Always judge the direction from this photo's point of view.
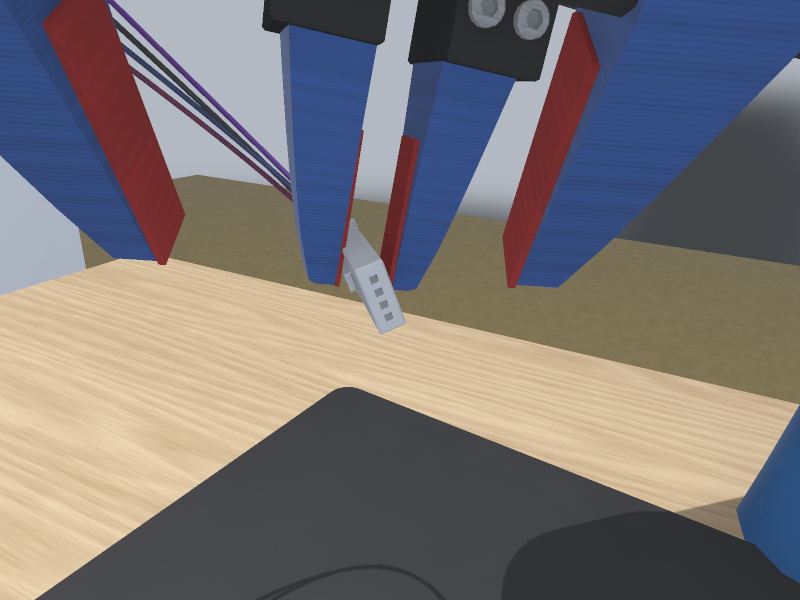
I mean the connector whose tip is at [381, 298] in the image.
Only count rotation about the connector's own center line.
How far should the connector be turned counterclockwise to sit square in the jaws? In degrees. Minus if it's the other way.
-30
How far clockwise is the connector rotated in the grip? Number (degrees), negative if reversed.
-30
